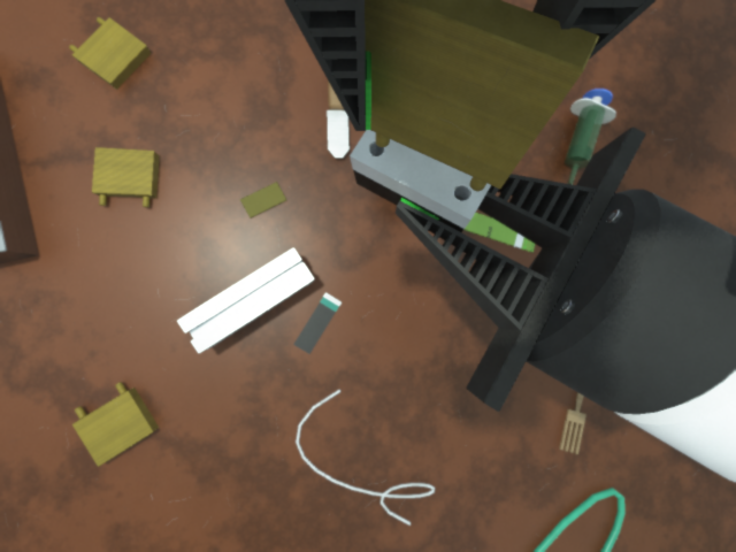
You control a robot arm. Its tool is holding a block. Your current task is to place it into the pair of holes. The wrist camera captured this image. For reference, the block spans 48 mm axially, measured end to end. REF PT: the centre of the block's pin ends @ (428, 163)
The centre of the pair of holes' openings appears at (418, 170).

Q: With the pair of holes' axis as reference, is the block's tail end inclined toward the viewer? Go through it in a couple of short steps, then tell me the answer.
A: If it were straight, the block would be seen about 28° from end-on
It's seen about 37° from end-on
Its tail end leans 37 - 28 = 9° away from the viewer, so its leading end points toward the viewer
Final answer: No
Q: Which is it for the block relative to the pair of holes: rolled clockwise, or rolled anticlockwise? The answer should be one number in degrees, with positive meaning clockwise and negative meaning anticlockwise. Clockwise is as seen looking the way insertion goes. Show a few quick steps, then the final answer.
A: Across its leading end, its midline runs from (376, 139) to (483, 188)
Matched to the pair of holes, that would run from (377, 138) to (482, 190)
So it's rolled about 2° anticlockwise
Final answer: -2
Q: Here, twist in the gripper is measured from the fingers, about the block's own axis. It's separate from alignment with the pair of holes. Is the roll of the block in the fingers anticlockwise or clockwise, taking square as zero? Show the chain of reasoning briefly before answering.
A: Across its leading end, its midline runs from (376, 139) to (483, 188)
Square in the fingers, that would run from (369, 164) to (487, 163)
So it's rolled about 30° clockwise
Final answer: Clockwise
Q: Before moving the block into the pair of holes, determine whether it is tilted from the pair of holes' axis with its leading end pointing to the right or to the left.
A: Left
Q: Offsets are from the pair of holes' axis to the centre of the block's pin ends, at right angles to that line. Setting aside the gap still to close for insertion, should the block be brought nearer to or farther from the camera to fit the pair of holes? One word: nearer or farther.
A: farther
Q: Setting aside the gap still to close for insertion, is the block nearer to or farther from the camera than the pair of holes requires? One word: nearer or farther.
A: nearer
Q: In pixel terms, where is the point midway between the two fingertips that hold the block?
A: (431, 116)
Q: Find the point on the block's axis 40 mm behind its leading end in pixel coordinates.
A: (461, 48)
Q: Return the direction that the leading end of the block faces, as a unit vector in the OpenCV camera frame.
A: [0.01, 0.31, 0.95]
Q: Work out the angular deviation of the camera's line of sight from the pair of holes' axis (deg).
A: 26°
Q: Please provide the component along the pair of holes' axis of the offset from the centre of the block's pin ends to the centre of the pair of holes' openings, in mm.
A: 7.5 mm
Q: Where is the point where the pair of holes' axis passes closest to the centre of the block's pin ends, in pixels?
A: (420, 159)
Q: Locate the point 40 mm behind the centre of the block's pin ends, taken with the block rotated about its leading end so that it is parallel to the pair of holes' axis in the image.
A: (448, 71)
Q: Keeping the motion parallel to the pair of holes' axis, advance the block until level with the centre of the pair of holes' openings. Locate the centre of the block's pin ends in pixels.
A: (426, 174)
